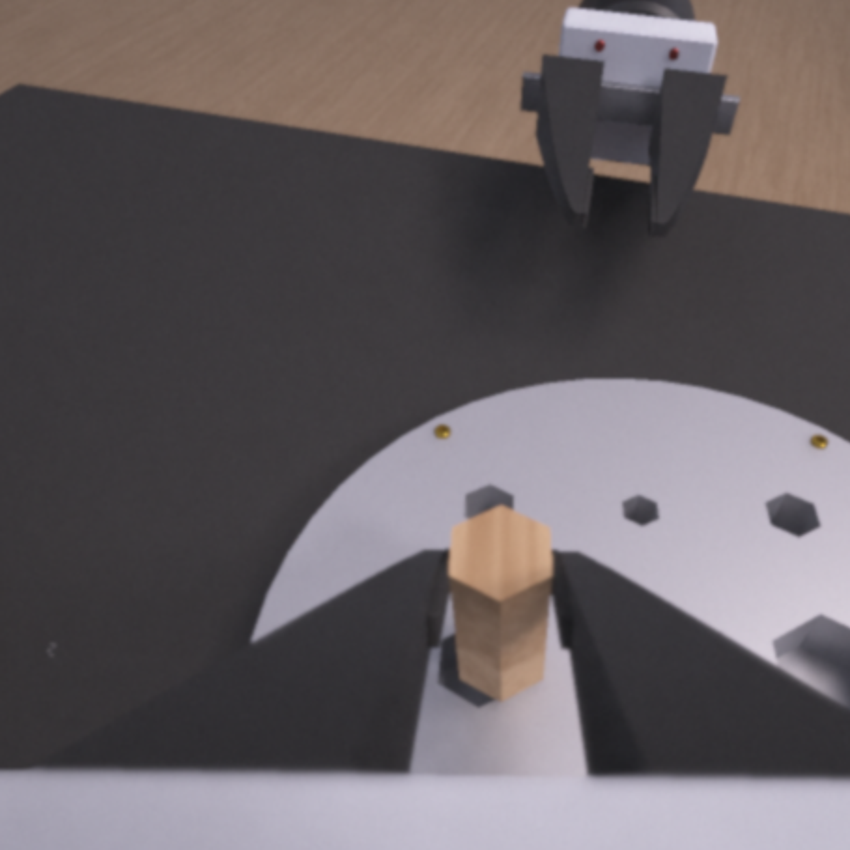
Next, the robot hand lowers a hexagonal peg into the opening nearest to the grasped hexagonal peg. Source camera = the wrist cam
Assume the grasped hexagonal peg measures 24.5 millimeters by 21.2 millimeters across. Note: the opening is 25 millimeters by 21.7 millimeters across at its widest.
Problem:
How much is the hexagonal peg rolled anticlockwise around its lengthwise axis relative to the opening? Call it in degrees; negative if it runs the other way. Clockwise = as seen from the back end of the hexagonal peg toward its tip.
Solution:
1
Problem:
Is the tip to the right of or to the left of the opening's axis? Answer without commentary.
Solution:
Right
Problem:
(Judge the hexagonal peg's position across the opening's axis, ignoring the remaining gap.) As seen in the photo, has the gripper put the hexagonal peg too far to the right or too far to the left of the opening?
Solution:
It has put it too far to the right.
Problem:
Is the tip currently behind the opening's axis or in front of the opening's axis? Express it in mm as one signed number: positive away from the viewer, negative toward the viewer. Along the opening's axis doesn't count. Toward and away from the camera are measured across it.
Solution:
0.7
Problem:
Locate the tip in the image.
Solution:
[501, 657]
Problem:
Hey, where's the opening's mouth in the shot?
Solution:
[481, 662]
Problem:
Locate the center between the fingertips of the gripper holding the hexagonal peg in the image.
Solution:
[501, 562]
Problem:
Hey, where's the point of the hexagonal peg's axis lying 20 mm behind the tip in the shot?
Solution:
[501, 618]
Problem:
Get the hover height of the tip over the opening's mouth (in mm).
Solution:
1.2
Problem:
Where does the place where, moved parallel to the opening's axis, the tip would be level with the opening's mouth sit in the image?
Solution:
[501, 659]
